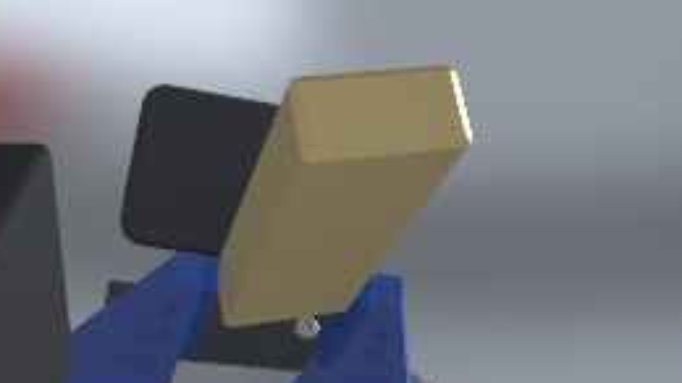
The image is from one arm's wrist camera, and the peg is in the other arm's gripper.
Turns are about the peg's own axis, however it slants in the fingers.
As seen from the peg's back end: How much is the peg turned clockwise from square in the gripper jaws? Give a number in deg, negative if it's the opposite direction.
14
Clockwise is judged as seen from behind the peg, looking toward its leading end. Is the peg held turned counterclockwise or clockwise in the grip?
clockwise
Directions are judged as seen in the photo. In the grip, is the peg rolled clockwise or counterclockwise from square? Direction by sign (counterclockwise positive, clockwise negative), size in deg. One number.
14
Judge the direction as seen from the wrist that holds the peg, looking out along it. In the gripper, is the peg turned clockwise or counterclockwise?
clockwise
